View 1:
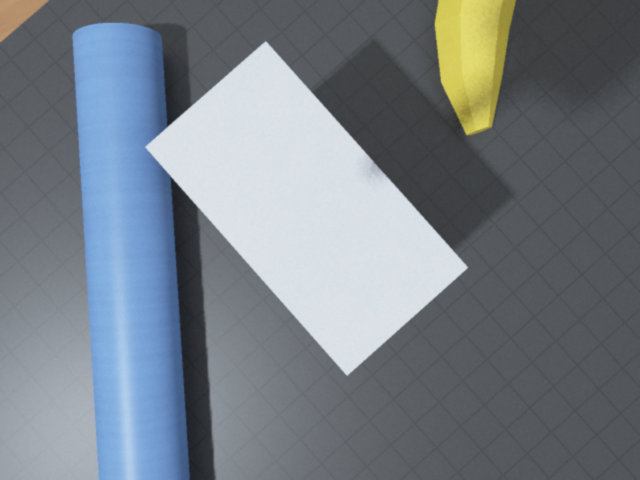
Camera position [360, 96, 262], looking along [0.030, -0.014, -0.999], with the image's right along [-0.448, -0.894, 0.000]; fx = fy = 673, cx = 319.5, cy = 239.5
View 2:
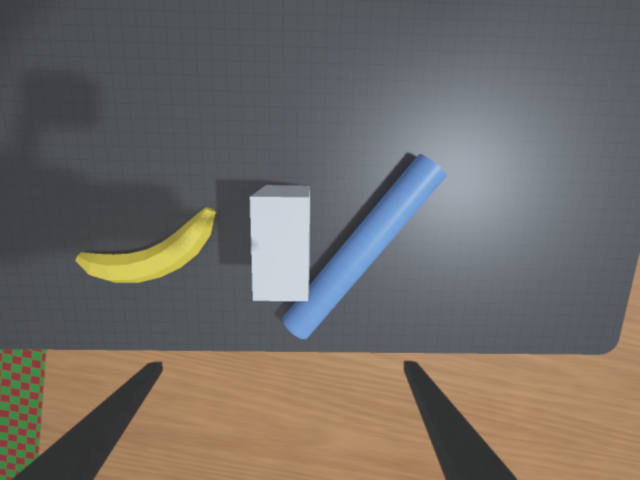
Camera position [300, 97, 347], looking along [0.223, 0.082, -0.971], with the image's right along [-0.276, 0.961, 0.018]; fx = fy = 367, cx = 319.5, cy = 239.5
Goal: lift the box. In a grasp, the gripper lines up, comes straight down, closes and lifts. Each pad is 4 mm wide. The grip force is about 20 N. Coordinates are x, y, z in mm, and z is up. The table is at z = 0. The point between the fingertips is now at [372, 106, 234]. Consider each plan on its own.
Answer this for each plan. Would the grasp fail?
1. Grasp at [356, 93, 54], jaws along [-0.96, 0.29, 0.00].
Yes
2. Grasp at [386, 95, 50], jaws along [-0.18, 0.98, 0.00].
No
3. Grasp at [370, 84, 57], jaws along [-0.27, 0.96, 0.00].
No
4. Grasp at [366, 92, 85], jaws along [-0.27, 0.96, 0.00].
No
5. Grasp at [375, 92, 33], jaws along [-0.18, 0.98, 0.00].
No
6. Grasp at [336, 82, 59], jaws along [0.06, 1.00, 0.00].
Yes
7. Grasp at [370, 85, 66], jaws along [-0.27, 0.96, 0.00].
No
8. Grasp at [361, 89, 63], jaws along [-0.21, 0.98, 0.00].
No
